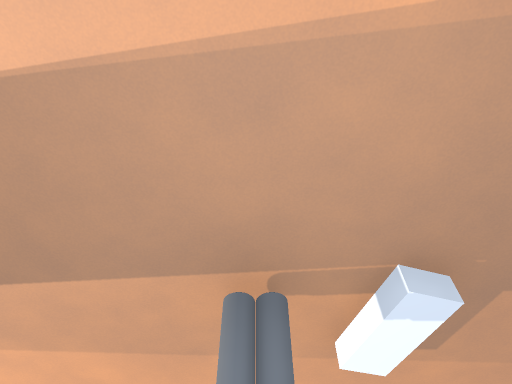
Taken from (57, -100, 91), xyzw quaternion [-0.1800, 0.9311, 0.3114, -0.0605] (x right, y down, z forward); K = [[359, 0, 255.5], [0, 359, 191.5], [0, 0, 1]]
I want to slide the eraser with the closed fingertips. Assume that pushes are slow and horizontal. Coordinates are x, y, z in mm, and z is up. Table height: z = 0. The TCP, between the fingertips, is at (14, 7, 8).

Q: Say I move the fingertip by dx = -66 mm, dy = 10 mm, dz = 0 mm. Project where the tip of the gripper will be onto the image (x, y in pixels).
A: (388, 351)

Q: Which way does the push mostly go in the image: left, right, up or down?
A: right

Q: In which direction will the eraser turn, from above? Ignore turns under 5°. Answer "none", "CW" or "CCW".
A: CCW

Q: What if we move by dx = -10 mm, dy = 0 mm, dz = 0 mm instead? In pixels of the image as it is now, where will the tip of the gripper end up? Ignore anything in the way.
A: (280, 309)

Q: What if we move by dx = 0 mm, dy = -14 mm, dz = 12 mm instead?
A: (270, 309)

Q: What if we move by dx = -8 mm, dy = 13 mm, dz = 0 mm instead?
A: (262, 326)
